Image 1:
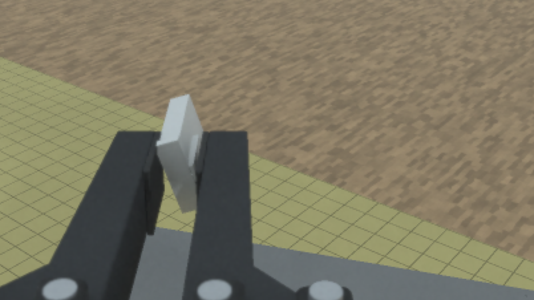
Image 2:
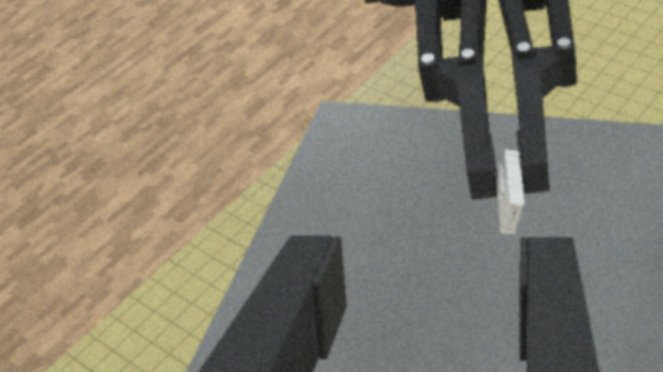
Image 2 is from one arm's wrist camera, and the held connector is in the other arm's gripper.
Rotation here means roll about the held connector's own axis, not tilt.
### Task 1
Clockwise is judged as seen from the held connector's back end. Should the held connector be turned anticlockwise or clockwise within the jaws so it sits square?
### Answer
clockwise
